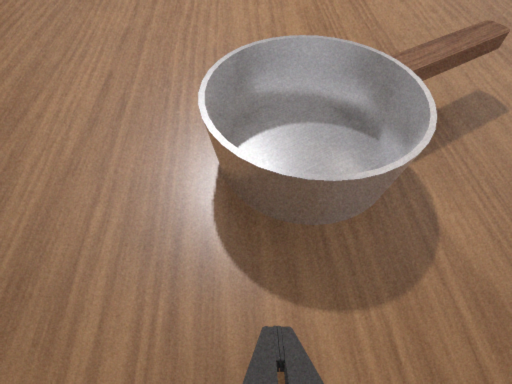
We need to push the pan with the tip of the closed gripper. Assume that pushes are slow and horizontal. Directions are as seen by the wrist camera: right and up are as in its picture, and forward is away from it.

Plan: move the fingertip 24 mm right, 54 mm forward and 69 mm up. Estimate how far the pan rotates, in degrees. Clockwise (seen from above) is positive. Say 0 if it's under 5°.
0
